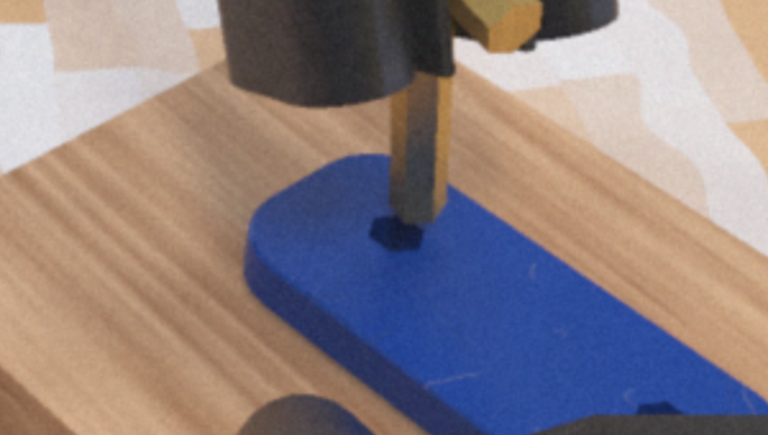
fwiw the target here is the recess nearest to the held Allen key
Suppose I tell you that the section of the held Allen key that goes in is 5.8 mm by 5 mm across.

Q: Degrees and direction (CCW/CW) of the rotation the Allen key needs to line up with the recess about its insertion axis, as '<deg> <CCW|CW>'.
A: 15.4 CCW
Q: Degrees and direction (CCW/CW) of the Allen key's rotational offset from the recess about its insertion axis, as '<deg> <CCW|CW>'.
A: 15.4 CW
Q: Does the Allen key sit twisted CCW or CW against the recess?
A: It sits twisted 15.4° CW.
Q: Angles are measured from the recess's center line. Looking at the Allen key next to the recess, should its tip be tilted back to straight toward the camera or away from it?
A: Its tip should be tilted back toward the camera.
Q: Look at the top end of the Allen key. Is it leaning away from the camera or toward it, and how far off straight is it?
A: Toward the camera, 12.6 degrees
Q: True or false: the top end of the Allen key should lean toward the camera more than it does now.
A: False
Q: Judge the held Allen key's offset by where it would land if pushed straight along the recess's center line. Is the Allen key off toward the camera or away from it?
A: away
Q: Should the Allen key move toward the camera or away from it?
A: toward
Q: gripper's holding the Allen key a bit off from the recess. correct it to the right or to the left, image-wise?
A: to the left
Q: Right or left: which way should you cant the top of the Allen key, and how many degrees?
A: Right, 7.7 degrees
